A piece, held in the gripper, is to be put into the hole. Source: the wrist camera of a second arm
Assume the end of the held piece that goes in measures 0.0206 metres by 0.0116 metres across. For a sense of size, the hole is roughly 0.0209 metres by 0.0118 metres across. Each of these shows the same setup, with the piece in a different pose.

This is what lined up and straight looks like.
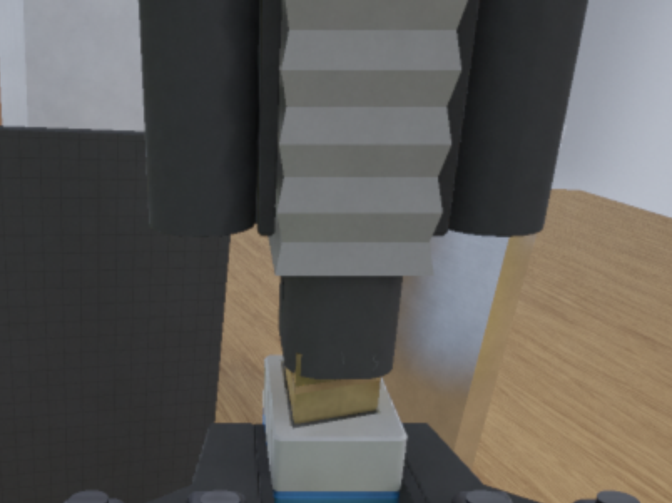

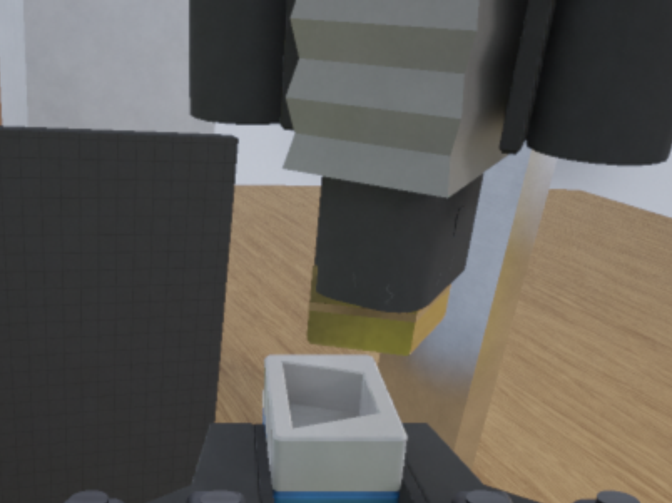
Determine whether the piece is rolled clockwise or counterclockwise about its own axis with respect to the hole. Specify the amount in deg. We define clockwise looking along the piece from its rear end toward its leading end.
33 degrees clockwise
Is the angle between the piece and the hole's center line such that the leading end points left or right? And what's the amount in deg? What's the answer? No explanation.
2 degrees left
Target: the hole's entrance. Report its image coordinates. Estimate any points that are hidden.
x=328, y=391
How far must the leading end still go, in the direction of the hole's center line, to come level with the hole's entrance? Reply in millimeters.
12.0 mm

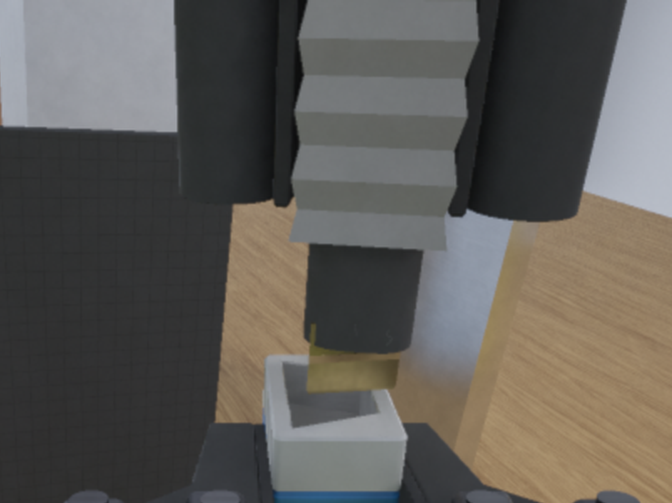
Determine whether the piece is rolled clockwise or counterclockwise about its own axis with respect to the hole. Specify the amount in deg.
10 degrees clockwise
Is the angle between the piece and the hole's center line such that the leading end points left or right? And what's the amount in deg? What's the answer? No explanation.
1 degree left
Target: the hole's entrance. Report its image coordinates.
x=328, y=391
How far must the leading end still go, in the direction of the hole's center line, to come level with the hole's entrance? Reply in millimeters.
2.7 mm

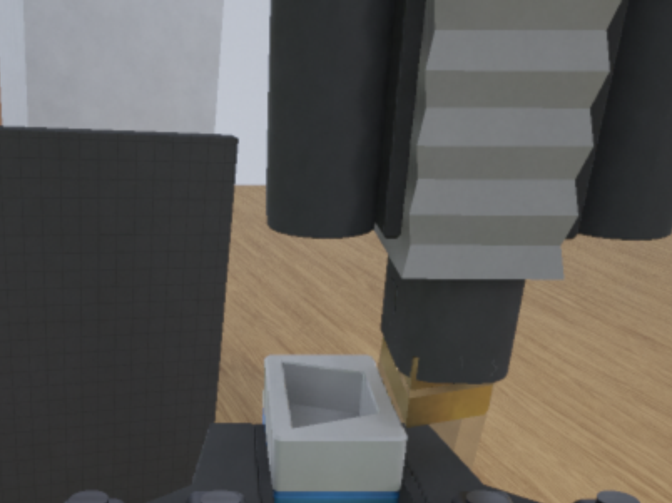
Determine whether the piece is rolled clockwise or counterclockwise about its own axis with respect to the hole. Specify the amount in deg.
1 degree clockwise
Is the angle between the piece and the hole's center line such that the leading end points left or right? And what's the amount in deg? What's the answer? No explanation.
0 degrees
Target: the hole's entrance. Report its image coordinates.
x=328, y=391
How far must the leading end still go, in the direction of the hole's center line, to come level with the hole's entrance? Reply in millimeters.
0.2 mm

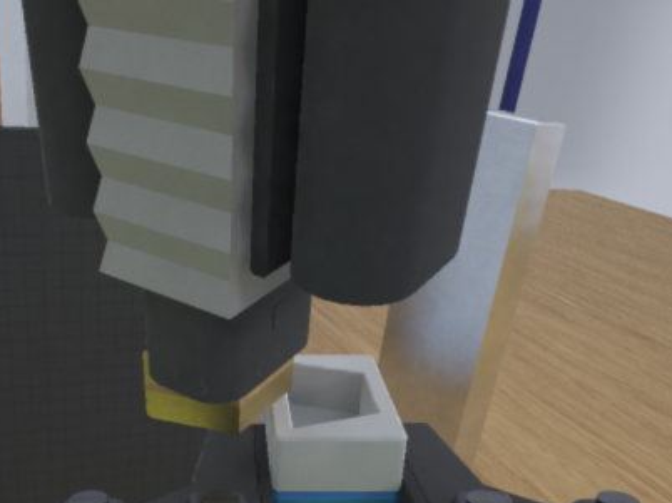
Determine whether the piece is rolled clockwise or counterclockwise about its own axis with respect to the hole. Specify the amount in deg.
36 degrees clockwise
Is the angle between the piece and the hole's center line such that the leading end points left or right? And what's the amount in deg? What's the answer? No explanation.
1 degree left
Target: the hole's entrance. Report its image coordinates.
x=328, y=391
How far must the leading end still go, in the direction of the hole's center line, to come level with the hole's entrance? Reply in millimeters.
1.7 mm

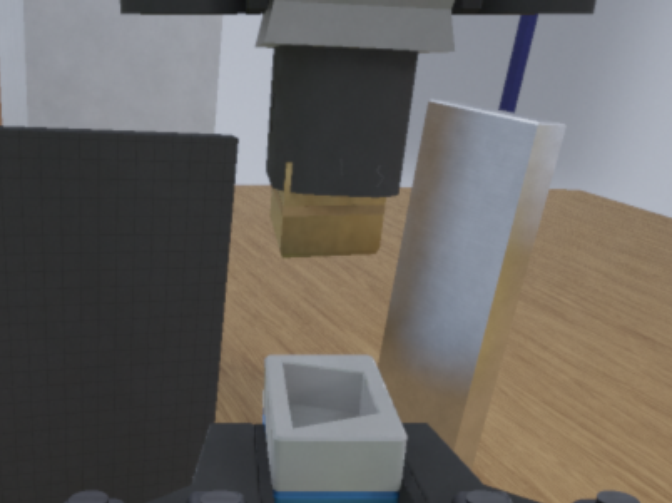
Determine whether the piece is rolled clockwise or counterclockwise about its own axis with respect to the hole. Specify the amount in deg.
0 degrees
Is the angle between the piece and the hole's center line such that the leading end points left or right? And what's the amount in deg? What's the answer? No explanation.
2 degrees left
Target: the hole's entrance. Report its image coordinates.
x=328, y=391
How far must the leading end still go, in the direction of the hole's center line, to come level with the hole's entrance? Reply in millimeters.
23.0 mm

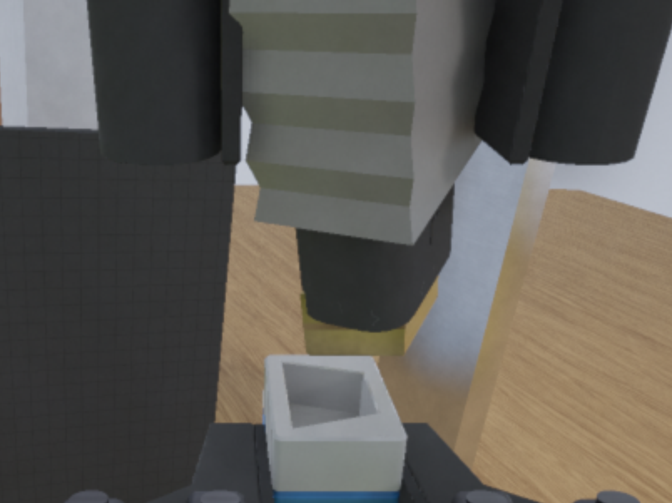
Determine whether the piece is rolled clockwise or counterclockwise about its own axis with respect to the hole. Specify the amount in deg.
31 degrees clockwise
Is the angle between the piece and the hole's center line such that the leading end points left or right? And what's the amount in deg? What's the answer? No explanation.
6 degrees right
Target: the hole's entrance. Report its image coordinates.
x=328, y=391
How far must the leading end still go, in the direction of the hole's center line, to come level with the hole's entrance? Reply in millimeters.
11.2 mm

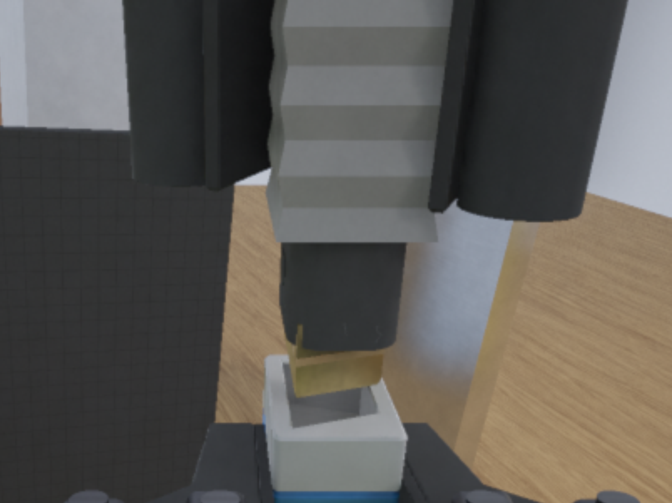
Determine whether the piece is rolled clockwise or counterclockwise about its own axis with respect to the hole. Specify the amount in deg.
0 degrees
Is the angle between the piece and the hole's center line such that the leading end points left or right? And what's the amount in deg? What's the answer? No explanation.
0 degrees
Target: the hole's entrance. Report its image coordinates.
x=328, y=391
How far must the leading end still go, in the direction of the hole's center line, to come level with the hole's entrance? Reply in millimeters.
4.0 mm
